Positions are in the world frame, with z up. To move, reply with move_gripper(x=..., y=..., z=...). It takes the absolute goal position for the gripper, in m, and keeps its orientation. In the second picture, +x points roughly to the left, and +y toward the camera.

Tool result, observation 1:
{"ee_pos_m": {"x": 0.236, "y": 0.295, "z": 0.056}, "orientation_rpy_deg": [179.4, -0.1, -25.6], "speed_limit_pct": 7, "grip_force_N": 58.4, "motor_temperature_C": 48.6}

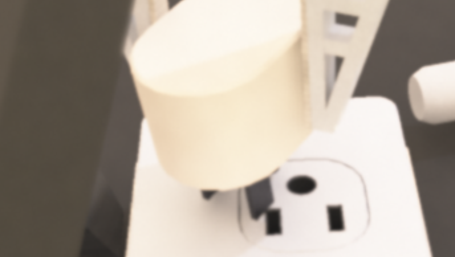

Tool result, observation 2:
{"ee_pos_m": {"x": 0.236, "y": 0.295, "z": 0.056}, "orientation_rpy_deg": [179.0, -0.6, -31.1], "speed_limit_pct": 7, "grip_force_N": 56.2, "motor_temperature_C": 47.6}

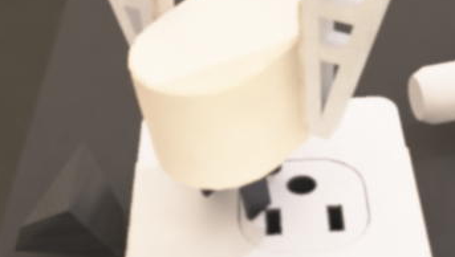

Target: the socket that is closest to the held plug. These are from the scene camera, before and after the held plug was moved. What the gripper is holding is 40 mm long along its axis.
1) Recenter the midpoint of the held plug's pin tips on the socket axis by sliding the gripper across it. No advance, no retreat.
move_gripper(x=0.226, y=0.300, z=0.056)
